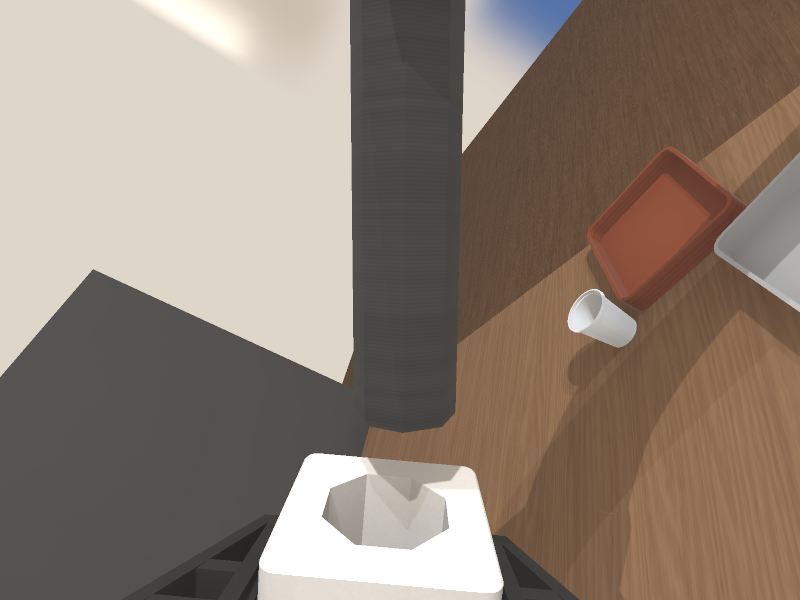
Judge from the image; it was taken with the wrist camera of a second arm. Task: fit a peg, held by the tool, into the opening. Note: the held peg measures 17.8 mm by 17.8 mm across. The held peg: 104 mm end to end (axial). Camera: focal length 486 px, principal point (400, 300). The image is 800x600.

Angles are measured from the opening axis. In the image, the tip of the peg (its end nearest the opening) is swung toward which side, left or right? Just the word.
right
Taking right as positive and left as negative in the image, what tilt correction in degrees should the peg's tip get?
-4°
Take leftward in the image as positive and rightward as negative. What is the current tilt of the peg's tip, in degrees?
-4°
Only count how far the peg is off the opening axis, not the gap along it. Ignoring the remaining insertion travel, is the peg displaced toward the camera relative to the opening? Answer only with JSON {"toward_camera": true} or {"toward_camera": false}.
{"toward_camera": false}
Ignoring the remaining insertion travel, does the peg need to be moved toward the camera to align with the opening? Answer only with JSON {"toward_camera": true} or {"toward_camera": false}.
{"toward_camera": true}
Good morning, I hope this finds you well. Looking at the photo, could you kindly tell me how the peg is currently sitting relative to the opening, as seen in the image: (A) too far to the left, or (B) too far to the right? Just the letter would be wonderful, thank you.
B
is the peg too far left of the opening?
no
